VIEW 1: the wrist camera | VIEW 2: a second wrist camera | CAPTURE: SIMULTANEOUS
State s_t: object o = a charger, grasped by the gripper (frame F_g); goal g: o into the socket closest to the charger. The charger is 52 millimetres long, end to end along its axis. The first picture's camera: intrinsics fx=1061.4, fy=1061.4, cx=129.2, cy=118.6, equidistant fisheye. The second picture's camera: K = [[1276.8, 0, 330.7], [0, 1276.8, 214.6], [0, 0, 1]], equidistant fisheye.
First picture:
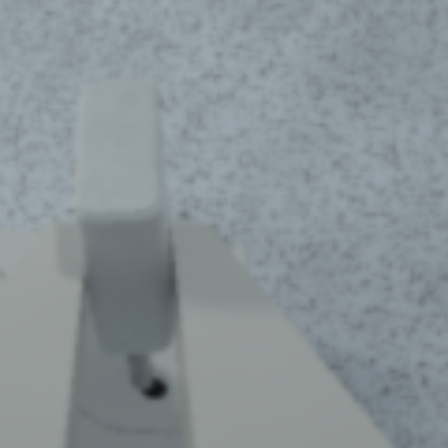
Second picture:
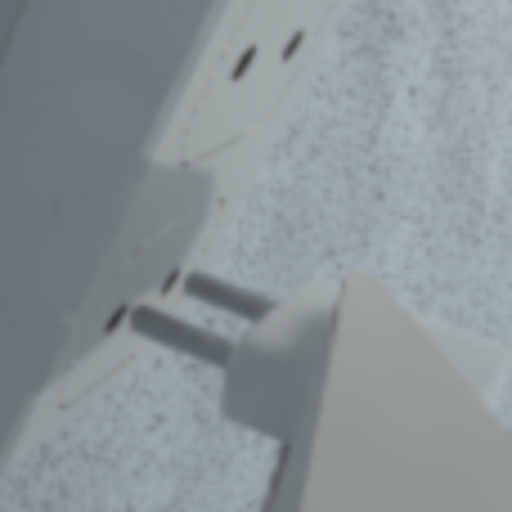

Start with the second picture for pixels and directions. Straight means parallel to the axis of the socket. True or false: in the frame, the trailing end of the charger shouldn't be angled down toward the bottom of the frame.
False
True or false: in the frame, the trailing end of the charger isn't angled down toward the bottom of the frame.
True
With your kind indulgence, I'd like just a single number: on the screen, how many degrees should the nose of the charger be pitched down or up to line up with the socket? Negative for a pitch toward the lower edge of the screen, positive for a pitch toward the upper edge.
+11°
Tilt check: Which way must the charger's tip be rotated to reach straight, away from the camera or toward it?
The tip must be rotated 6° toward the camera.
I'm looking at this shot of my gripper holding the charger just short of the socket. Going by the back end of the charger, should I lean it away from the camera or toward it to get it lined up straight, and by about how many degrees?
Away from the camera, 6°
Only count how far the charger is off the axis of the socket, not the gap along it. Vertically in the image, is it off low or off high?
High
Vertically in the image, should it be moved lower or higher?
Lower
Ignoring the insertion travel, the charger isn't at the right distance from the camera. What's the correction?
Move it farther from the camera.
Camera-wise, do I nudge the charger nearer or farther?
farther
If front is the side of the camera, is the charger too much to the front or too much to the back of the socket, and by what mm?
Too much to the front, 1.7 mm.
